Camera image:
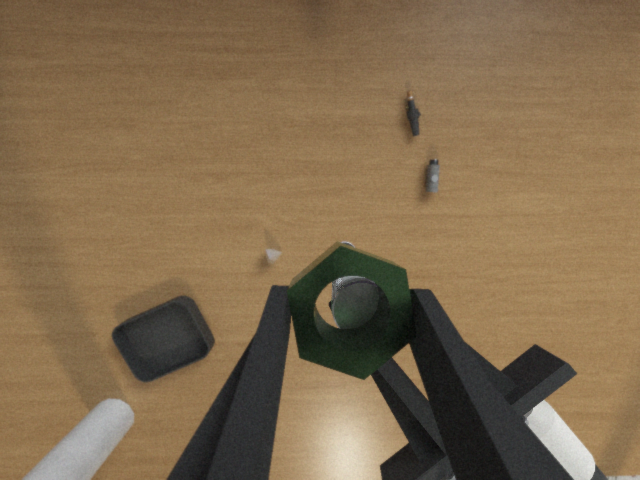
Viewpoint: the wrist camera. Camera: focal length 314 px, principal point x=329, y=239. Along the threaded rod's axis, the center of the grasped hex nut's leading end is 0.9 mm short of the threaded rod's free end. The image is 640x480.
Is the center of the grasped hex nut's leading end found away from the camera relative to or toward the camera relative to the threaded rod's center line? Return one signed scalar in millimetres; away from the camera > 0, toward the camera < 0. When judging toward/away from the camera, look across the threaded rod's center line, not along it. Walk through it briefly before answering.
Leading end at x=347, y=297, threaded rod at x=361, y=310
Gap along the axis ≈ 0.9 mm
Pushed straight on, it lands at x=346, y=297
Its miss has a component of 16.5 px toward the camera
Scale that way ≈ 3.06 px/mm
Offset = 16.5 / 3.06 = 5.4 mm
Final answer: -5.4
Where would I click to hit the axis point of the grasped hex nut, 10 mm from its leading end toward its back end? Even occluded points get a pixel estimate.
x=350, y=306
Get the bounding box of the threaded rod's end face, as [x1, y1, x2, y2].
[333, 282, 390, 338]
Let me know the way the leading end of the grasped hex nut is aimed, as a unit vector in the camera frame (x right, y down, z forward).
[-0.03, -0.06, 1.00]
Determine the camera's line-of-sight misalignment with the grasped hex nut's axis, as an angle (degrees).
15 degrees
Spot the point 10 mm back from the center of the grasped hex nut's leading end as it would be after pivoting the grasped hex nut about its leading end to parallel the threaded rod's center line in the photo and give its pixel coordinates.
x=348, y=306
